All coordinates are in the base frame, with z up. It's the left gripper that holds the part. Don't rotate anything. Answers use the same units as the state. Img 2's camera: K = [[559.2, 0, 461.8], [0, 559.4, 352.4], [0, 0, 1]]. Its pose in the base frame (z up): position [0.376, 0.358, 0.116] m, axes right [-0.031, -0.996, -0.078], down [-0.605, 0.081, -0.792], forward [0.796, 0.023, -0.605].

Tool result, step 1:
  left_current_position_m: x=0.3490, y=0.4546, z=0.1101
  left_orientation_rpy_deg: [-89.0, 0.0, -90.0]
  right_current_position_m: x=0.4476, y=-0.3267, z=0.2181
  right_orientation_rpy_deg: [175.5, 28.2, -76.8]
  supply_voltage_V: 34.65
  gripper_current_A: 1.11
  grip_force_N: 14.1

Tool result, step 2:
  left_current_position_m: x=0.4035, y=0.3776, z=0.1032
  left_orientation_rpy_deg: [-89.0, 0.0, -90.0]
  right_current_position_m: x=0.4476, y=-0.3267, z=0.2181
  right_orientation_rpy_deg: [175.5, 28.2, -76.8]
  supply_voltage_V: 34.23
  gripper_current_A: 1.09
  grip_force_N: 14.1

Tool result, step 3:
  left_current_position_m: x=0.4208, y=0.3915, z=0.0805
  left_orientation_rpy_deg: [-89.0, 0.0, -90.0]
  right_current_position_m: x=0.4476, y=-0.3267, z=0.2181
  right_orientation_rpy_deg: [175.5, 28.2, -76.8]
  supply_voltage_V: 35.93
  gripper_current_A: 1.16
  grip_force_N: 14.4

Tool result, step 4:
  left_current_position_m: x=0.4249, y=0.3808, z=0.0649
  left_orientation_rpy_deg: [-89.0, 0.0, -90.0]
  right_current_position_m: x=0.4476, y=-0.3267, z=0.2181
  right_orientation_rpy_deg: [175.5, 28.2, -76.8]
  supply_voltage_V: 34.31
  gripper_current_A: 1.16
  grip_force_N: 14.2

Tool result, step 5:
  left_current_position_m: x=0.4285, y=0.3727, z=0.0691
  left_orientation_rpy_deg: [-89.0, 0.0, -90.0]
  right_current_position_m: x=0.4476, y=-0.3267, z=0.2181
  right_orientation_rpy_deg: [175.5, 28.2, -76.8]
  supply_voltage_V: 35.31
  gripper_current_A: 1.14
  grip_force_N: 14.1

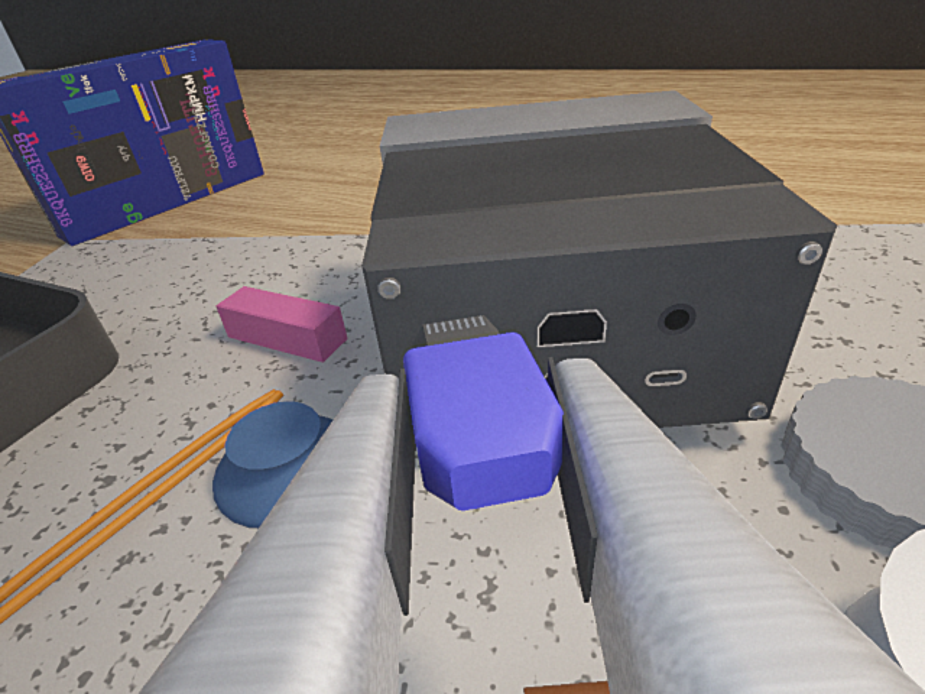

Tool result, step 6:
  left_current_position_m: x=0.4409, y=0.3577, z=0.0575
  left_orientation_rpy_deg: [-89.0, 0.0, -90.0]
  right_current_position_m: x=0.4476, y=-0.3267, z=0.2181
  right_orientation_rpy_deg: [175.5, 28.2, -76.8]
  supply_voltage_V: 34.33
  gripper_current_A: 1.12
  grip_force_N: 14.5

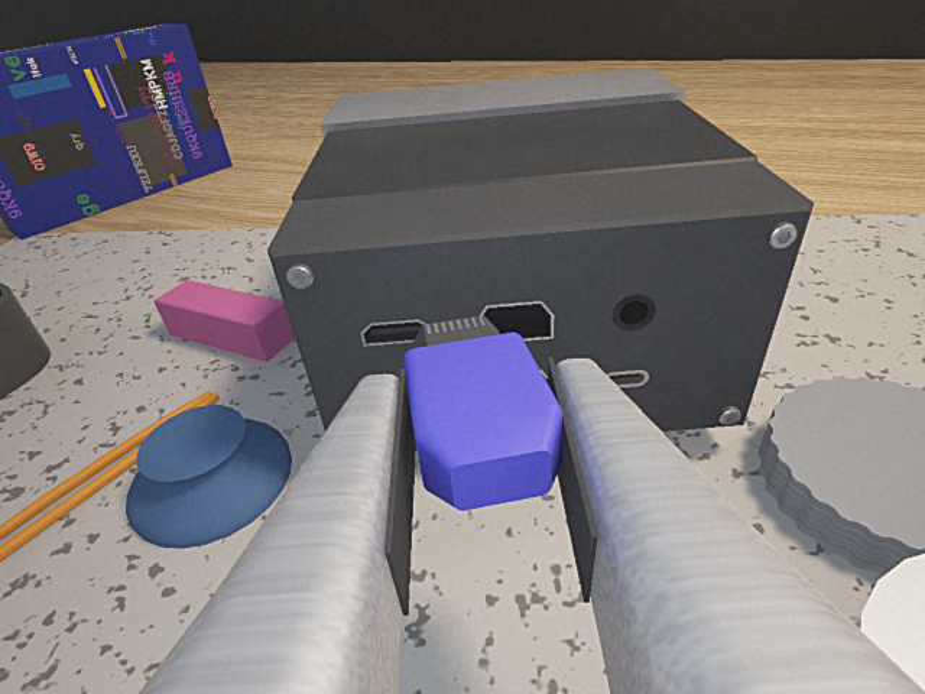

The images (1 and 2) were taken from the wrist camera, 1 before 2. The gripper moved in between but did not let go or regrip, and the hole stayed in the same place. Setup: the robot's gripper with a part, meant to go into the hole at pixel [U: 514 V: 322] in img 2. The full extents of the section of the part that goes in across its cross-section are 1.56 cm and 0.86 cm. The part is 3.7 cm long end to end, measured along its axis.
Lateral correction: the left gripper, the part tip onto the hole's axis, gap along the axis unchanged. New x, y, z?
x=0.4409, y=0.3454, z=0.0483
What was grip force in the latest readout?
14.5 N
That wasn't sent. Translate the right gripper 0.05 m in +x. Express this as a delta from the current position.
x=0.0500, y=0.0000, z=0.0000
